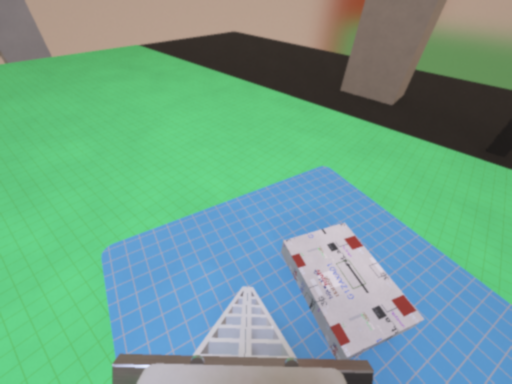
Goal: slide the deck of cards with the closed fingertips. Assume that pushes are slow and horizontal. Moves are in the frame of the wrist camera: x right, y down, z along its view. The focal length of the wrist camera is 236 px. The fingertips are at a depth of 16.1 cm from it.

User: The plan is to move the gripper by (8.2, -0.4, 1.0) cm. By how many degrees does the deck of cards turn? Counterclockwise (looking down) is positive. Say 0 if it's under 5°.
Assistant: 0

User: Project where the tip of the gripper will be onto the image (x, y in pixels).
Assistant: (361, 278)

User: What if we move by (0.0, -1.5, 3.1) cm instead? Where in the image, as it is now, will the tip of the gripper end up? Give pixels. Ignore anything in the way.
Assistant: (248, 255)

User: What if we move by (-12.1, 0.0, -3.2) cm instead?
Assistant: (25, 313)
